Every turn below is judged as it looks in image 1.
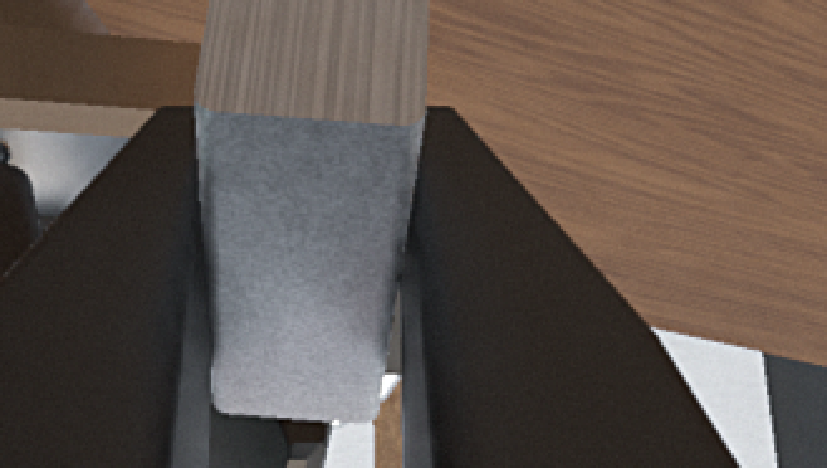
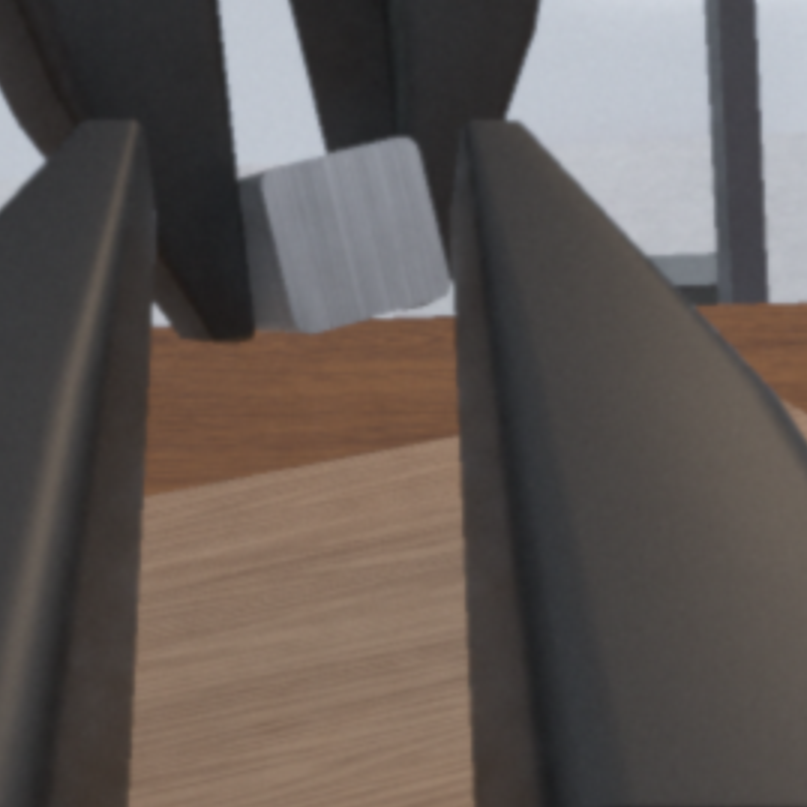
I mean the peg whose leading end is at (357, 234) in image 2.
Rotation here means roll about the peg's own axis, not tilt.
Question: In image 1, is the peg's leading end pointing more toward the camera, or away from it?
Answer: away

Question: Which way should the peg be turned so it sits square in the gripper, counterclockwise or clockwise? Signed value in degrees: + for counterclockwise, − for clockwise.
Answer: +4

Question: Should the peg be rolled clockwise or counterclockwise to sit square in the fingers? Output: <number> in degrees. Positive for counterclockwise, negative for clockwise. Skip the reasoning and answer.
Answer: +4

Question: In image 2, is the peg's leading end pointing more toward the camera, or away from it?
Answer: toward
